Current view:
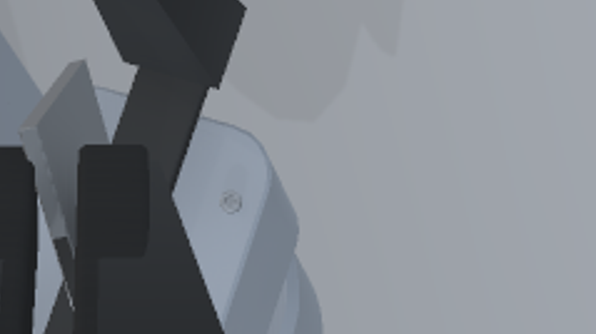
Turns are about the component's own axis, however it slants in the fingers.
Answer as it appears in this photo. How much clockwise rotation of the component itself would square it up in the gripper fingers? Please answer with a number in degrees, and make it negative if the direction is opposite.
15
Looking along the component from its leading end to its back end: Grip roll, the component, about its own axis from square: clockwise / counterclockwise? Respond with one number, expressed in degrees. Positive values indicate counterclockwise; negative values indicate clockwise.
-15
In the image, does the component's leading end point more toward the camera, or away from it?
away
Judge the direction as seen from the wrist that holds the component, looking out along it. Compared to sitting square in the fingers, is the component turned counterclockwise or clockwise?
counterclockwise
